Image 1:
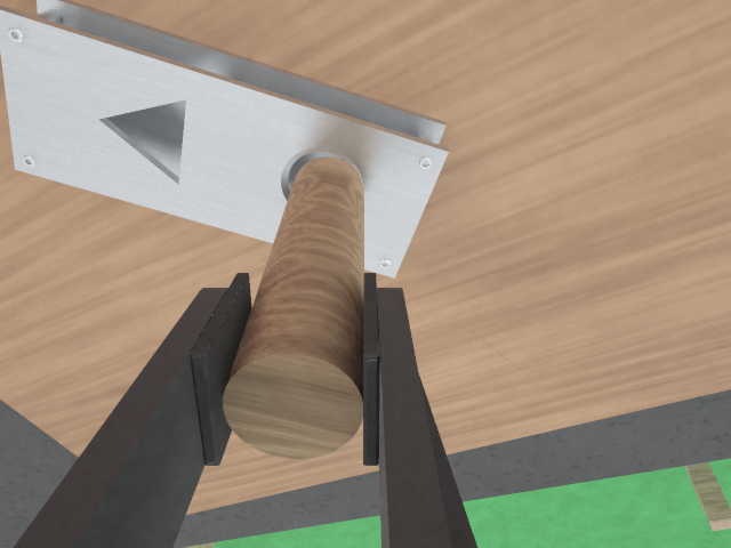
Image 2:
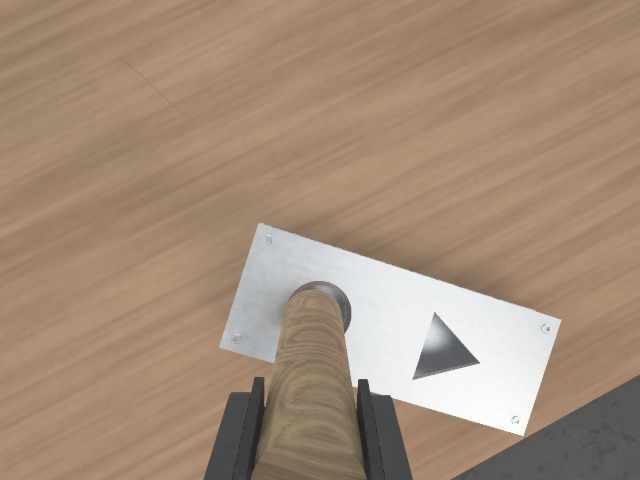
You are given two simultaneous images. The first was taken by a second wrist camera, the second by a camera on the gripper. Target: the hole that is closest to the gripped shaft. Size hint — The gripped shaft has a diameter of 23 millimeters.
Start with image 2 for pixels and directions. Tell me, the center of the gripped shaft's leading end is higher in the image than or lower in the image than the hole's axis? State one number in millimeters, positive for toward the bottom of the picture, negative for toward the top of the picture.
0.4
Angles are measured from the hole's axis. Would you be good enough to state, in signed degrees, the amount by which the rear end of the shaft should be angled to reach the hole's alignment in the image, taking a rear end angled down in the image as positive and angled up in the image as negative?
-8°
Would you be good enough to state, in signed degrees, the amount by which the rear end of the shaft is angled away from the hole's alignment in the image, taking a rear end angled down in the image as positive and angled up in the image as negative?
+8°
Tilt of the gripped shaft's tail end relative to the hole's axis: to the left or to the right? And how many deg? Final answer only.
Left, 5 deg
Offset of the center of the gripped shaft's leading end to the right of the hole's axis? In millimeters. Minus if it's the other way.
-2.7
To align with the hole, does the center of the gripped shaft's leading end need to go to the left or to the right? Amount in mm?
Right, 2.7 mm
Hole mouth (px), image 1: [322, 186]
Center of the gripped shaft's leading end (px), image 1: [328, 191]
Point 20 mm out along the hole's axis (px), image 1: [312, 219]
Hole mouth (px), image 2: [318, 314]
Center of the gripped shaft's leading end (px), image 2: [312, 317]
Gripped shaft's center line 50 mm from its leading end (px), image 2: [311, 374]
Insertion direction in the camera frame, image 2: [-0.09, -0.04, 0.99]
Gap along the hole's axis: 3.9 mm
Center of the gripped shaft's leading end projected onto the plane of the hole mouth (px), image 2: [311, 315]
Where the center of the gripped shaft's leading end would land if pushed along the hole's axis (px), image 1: [330, 185]
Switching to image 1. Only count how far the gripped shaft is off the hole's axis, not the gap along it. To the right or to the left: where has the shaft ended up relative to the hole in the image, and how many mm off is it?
To the right, 2.5 mm
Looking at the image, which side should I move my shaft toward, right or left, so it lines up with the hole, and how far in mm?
Left, 2.5 mm
